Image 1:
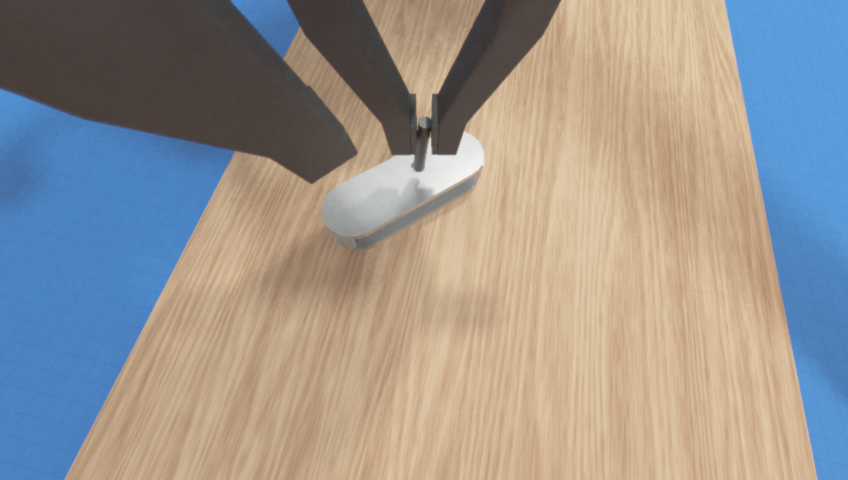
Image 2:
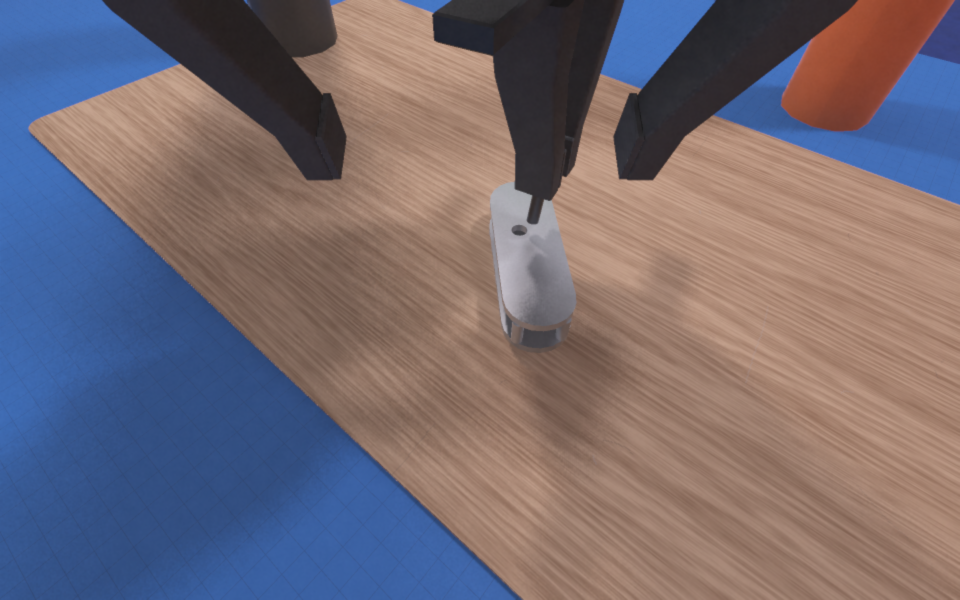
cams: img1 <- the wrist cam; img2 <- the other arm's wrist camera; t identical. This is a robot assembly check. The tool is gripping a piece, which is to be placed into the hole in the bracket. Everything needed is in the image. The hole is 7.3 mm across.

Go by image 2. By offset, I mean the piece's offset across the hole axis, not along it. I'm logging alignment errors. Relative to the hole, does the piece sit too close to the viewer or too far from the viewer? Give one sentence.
It sits too close to the viewer.
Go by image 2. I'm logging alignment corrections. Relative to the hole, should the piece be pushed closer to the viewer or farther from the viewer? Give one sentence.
It should be pushed farther from the viewer.
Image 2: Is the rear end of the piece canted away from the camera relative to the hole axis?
Yes
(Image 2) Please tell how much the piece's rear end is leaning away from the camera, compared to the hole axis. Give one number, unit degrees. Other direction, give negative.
+4
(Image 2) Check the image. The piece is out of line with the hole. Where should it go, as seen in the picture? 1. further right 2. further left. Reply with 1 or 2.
2
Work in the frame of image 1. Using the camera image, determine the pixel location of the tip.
[418, 167]
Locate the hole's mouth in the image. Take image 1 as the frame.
[418, 166]
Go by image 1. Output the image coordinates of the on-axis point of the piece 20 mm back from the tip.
[422, 142]
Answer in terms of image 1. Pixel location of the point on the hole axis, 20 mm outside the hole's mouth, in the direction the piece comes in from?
[417, 140]
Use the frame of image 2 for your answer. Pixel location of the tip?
[532, 220]
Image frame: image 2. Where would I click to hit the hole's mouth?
[519, 230]
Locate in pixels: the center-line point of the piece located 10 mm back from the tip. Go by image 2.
[537, 202]
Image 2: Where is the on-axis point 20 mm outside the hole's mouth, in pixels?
[522, 195]
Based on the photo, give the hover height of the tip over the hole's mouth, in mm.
8
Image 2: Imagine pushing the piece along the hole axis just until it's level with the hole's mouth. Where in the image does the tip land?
[531, 233]
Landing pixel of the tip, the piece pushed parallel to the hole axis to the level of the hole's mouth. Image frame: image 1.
[418, 176]
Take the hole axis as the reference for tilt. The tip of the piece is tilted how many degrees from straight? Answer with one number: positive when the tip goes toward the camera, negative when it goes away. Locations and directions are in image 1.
-4°
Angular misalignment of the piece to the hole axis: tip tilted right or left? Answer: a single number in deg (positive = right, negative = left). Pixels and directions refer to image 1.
-5
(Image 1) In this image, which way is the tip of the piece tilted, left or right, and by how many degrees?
Left, 5 degrees
